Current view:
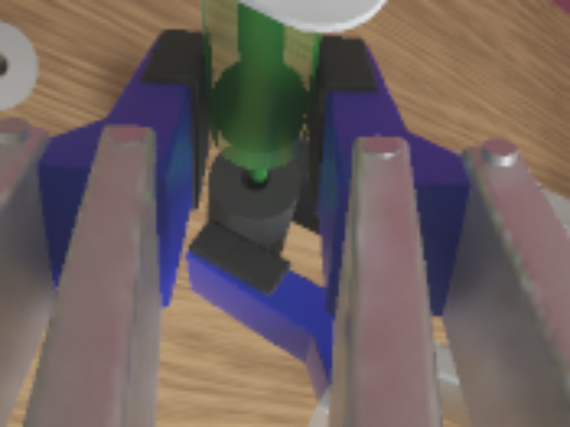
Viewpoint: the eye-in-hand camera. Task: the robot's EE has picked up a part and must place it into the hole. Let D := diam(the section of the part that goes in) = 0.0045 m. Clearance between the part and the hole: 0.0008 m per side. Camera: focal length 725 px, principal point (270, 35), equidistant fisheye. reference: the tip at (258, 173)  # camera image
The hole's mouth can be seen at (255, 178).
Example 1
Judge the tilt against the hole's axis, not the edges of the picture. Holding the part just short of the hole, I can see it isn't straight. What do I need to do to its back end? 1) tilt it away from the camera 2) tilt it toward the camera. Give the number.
1

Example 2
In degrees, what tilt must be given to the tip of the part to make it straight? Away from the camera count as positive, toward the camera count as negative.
-2°

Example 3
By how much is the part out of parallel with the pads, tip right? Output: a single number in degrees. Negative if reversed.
0

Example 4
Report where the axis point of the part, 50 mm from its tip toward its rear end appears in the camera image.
(262, 18)

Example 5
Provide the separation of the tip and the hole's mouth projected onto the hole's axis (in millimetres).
2.4 mm

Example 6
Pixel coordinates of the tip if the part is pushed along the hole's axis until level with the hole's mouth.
(257, 178)

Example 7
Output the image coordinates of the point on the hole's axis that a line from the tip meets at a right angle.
(256, 172)
